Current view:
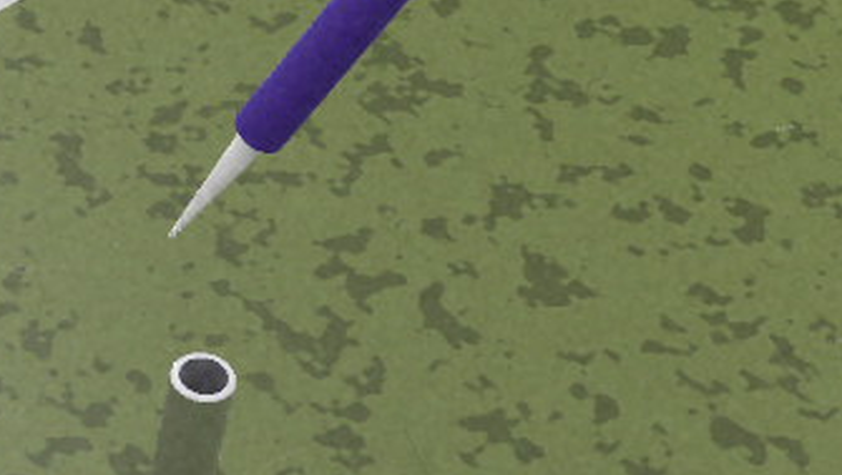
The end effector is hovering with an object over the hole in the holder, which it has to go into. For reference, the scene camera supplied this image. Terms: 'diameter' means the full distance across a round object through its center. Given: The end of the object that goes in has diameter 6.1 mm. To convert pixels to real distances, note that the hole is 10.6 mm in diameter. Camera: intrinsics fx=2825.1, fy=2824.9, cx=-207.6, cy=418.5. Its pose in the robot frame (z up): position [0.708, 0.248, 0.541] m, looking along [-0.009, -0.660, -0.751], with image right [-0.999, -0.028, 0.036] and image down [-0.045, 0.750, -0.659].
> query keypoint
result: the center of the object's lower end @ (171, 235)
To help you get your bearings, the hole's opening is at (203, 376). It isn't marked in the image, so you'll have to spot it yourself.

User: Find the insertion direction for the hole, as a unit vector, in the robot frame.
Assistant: [0.00, 0.00, -1.00]
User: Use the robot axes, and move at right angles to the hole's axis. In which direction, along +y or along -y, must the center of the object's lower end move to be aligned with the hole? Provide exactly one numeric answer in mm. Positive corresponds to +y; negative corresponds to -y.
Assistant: -1.9
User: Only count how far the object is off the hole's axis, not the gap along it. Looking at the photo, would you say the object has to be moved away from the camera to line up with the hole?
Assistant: Yes
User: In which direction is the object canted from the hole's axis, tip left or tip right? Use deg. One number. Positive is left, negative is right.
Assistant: 21
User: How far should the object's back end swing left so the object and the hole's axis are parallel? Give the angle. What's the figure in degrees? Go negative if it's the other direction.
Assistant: 21
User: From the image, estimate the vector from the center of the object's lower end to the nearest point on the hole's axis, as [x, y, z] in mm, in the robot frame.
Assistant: [-12.7, -1.9, 0.0]
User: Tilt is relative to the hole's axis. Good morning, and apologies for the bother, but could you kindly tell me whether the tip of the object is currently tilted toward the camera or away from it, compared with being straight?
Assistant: Away
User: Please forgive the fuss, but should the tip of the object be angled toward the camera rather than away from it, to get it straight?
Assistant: Yes
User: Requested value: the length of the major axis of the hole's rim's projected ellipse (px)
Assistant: 51
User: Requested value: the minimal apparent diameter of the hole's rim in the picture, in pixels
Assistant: 36
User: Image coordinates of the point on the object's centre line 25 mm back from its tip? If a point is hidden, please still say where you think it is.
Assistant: (234, 160)
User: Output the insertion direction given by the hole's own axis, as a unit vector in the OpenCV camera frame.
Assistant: [-0.04, 0.66, 0.75]
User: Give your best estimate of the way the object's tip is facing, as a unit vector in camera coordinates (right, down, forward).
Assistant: [-0.38, 0.52, 0.76]
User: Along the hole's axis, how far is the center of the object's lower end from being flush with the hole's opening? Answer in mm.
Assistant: 42.8 mm
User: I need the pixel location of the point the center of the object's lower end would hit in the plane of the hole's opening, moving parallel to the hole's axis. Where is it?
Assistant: (143, 380)
